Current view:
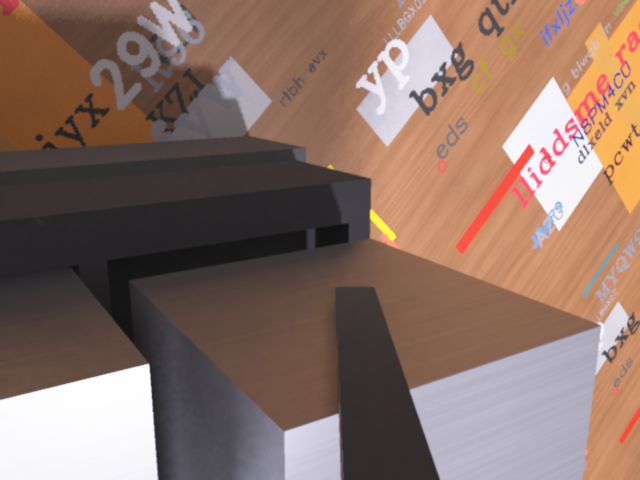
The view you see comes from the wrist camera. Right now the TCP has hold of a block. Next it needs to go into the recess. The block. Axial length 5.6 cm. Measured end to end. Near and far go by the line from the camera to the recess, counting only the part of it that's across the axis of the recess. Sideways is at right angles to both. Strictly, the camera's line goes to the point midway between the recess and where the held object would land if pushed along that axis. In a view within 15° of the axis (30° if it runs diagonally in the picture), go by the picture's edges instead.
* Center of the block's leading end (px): [266, 378]
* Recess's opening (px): [244, 359]
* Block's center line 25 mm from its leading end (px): [331, 436]
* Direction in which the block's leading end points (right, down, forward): [-0.53, -0.23, 0.82]
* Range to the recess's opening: 14.3 cm
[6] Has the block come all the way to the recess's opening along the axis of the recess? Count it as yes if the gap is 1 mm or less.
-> No
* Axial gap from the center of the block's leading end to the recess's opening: 9.6 mm
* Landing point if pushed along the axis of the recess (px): [245, 360]
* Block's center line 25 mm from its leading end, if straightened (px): [332, 436]
